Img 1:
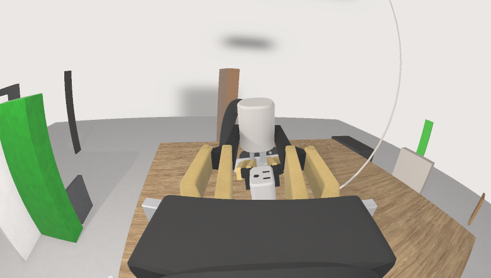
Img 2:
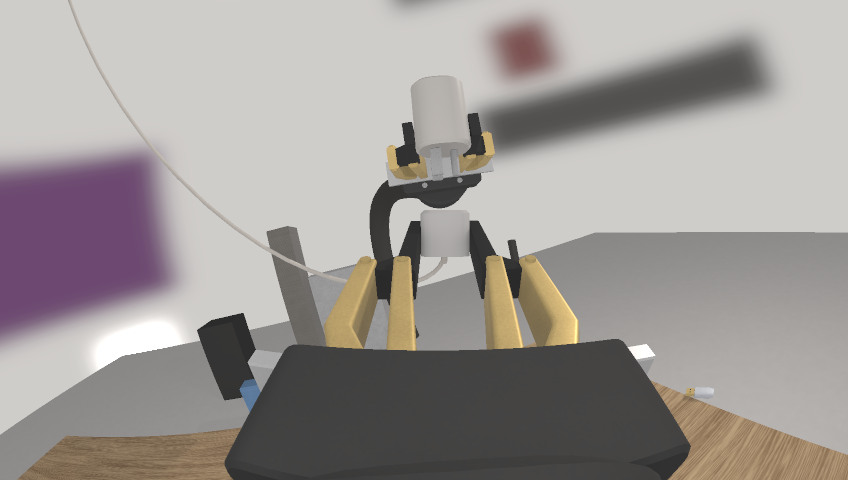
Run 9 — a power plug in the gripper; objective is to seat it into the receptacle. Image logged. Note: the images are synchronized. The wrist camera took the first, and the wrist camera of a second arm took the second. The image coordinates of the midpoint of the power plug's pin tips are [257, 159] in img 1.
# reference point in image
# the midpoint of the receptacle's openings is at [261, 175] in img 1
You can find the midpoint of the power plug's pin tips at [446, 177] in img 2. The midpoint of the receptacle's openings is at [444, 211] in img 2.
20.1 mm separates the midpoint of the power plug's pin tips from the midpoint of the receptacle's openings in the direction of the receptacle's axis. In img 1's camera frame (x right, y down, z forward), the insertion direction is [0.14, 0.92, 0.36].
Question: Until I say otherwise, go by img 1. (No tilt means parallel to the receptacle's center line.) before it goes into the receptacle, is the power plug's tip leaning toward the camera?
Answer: no
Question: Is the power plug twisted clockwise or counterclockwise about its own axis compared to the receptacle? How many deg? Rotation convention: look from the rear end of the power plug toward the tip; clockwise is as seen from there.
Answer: Can't tell exactly from this view: somewhere between 13.0° clockwise and 16.0° counterclockwise. A closer look or another angle would help.
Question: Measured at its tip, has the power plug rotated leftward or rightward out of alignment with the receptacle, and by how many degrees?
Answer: Leftward, 4.6°
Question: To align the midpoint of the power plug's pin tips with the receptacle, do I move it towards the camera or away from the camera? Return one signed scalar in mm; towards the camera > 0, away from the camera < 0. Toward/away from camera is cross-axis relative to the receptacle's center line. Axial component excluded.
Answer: +0.5
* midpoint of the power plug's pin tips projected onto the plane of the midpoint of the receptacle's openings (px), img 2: [447, 211]
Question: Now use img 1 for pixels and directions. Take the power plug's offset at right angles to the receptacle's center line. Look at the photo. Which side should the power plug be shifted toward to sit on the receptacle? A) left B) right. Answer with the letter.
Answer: B
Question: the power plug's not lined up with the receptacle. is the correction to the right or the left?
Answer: to the right
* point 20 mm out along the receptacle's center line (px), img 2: [443, 177]
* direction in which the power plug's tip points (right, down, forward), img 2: [0.09, 0.99, -0.06]
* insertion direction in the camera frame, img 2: [0.01, 1.00, 0.05]
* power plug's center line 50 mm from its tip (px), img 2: [438, 101]
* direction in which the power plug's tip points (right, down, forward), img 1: [0.06, 0.88, 0.46]
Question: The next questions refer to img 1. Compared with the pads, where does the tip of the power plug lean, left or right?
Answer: right
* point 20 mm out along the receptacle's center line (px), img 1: [259, 159]
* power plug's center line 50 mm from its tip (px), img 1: [256, 113]
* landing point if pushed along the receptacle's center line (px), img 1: [260, 175]
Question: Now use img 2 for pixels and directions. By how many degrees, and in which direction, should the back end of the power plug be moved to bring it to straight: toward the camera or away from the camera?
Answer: 6.0°, toward the camera
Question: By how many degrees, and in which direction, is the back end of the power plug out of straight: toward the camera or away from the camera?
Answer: 6.0°, away from the camera
